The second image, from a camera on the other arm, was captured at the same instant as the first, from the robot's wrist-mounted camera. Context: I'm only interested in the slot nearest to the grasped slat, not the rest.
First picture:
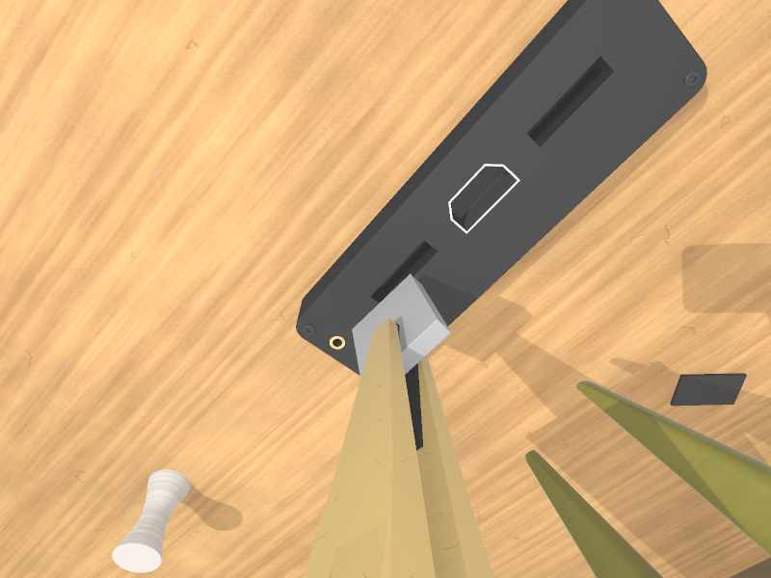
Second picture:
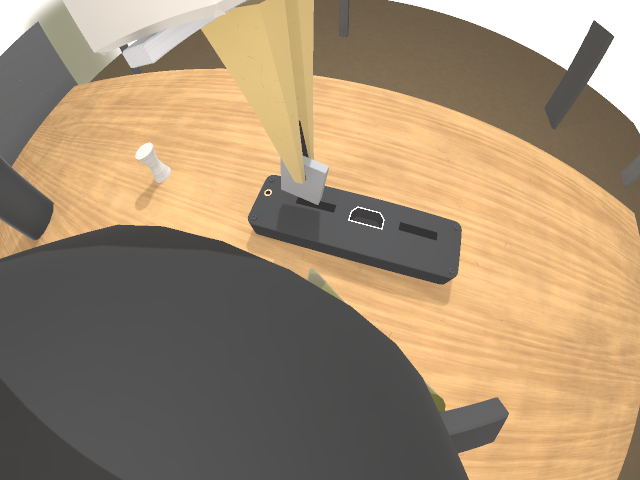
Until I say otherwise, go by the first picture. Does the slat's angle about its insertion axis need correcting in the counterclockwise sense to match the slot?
Yes.
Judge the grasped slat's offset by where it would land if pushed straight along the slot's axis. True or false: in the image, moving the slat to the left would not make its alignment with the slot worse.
False
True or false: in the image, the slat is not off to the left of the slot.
False
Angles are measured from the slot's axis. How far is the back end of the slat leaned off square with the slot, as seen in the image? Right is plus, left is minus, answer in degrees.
7°
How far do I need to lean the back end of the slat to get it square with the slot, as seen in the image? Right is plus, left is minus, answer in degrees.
-7°
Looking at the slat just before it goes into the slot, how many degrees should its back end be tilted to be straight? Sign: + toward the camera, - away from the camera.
-6°
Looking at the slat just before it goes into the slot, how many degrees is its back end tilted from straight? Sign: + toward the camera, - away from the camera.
+6°
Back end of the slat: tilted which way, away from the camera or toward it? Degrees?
Toward the camera, 6°
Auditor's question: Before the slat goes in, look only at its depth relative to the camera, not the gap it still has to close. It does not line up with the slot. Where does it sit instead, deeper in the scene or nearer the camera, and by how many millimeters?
Deeper in the scene, 7.1 mm
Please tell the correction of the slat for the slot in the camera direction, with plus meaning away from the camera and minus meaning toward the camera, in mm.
-7.1 mm
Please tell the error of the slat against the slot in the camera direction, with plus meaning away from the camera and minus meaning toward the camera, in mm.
+7.1 mm
